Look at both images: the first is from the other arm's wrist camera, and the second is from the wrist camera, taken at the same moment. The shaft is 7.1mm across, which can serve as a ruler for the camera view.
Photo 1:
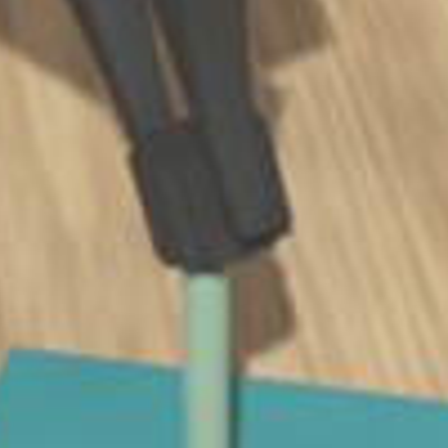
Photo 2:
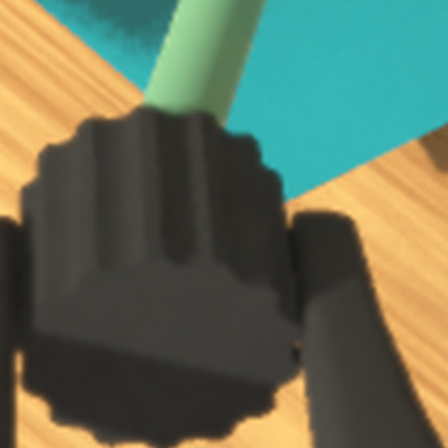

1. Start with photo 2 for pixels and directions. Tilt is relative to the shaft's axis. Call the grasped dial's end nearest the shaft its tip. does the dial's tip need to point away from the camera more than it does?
no

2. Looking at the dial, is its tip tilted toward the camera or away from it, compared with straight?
away

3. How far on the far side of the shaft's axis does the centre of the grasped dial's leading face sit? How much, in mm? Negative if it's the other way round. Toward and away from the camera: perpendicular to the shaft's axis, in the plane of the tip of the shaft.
3.4

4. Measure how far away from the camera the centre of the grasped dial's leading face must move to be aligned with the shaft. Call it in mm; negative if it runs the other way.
-3.4
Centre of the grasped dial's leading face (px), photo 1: (225, 239)
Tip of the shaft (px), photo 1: (204, 262)
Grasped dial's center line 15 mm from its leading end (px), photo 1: (199, 148)
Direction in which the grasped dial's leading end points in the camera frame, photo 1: [0.21, 0.88, 0.43]
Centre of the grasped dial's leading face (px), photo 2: (151, 206)
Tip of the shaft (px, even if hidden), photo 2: (171, 149)
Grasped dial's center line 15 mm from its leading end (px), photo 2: (158, 341)
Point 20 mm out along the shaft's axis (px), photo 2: (103, 342)
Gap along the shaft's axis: 3.5 mm
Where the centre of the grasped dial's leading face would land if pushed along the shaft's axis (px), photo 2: (162, 174)
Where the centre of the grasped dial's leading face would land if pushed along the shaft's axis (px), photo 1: (225, 258)

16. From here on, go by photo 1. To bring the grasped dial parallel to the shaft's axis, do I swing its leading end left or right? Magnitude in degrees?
Left, 14°

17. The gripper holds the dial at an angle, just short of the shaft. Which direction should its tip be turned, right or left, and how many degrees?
Left, 14 degrees
